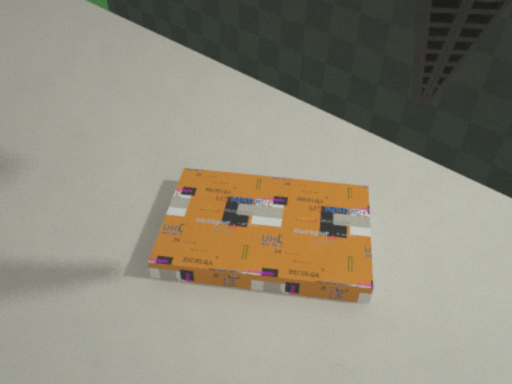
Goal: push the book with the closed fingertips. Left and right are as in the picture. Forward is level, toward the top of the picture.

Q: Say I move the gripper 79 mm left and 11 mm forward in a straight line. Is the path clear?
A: Yes
